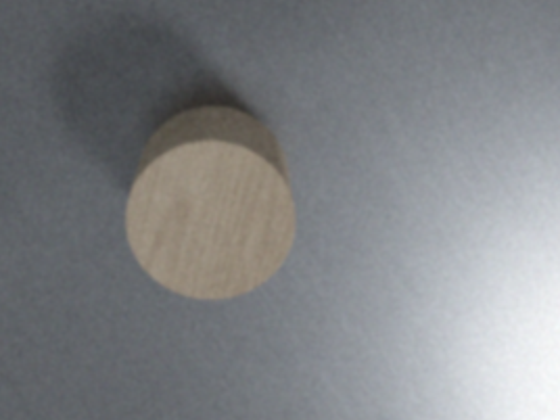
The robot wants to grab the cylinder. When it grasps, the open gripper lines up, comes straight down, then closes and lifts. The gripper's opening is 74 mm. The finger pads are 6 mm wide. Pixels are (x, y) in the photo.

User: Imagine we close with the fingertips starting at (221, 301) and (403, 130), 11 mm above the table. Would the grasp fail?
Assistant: Yes.
